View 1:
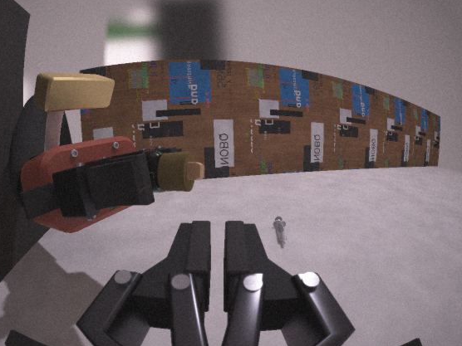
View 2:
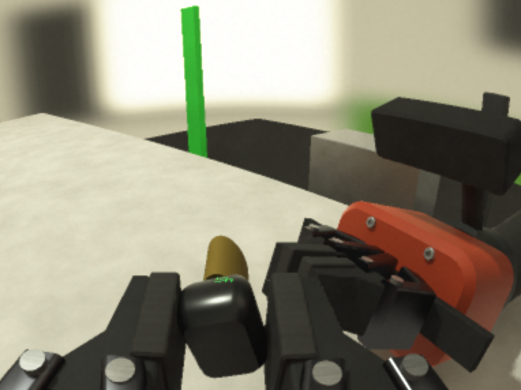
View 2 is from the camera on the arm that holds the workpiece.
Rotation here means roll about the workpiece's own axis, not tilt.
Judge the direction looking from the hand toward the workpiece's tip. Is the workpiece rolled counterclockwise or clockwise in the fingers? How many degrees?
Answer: counterclockwise, 16.9°

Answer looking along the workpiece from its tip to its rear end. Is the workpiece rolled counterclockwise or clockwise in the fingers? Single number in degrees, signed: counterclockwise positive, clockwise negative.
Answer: -16.9

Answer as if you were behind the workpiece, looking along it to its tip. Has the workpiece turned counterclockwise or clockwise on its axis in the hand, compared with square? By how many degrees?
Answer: counterclockwise, 16.9°

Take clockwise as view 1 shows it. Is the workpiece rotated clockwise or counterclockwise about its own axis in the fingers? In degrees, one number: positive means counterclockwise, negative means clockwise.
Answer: -16.9
